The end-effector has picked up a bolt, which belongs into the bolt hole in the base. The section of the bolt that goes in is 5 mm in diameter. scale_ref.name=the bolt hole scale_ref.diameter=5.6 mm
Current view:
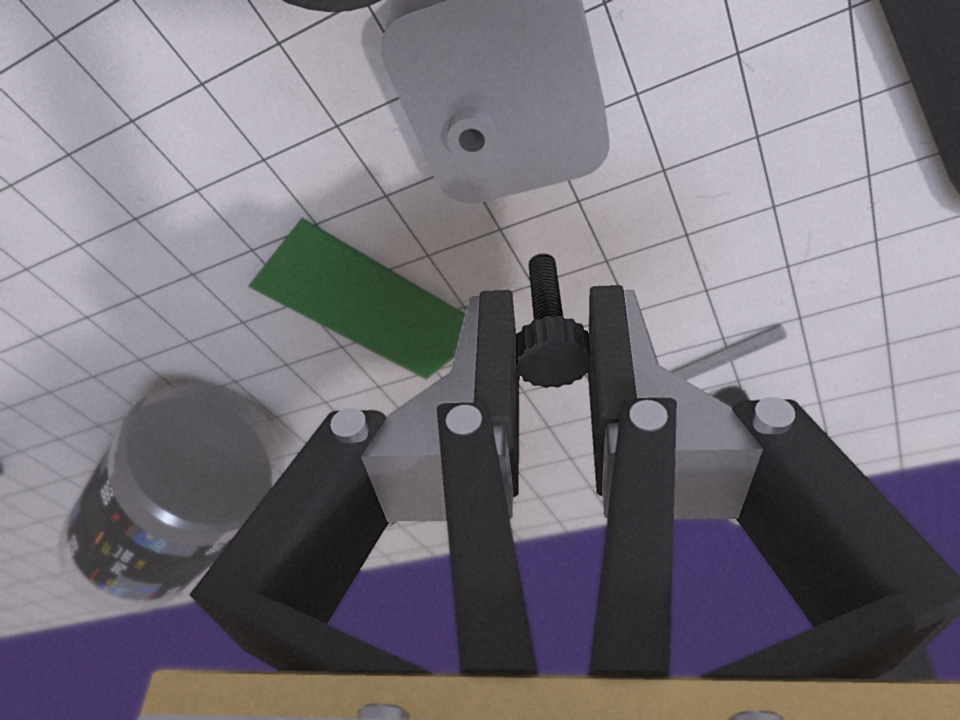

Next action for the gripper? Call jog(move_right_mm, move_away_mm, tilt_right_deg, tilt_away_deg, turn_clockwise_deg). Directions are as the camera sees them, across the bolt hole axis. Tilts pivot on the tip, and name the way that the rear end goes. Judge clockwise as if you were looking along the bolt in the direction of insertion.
jog(-14.1, 0.4, -4, -2, 0)
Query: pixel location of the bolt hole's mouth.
(471, 140)
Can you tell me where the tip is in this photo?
(542, 262)
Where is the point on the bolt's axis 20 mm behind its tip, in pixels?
(552, 350)
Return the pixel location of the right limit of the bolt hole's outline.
(485, 140)
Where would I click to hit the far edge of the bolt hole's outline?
(471, 152)
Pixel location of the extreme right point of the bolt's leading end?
(555, 262)
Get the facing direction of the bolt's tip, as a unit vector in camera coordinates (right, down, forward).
[-0.02, -0.78, 0.63]
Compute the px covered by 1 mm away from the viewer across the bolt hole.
4.2
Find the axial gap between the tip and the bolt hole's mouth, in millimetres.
38.3 mm
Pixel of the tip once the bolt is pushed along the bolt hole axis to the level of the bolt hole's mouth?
(539, 140)
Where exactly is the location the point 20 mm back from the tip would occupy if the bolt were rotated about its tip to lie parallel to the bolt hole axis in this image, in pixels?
(543, 348)
